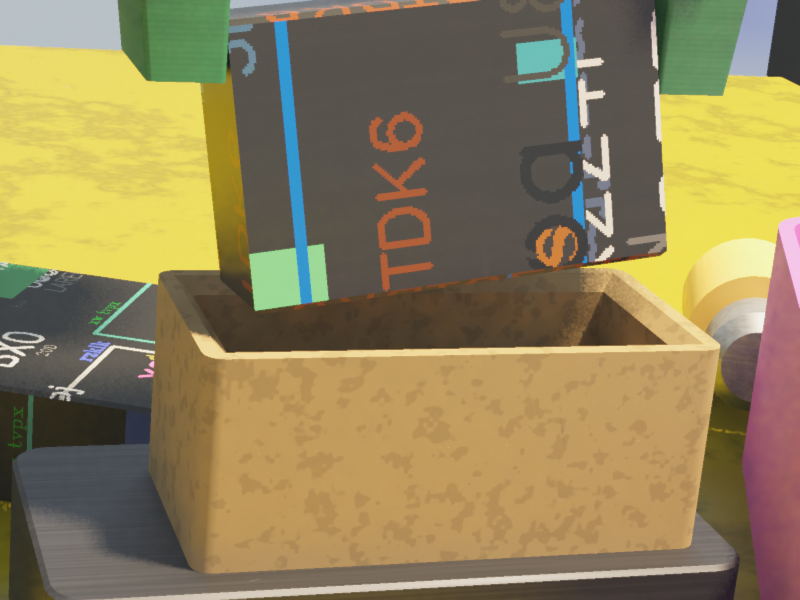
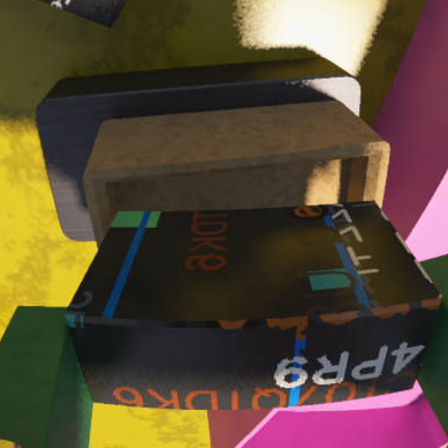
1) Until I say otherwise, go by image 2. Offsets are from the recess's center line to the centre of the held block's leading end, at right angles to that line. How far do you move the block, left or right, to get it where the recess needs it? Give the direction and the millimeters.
0.8 mm right
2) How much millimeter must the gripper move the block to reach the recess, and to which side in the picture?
0.8 mm to the right
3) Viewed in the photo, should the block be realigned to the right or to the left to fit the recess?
Right
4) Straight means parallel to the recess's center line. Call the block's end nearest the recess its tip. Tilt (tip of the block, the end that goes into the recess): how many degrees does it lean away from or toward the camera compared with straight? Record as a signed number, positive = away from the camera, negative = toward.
9°
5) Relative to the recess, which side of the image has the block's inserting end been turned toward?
Right
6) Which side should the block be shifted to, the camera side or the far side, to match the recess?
The camera side, 2.0 mm.
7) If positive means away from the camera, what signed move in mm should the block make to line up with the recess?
-2.0 mm
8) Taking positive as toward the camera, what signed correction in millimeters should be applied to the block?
+2.0 mm
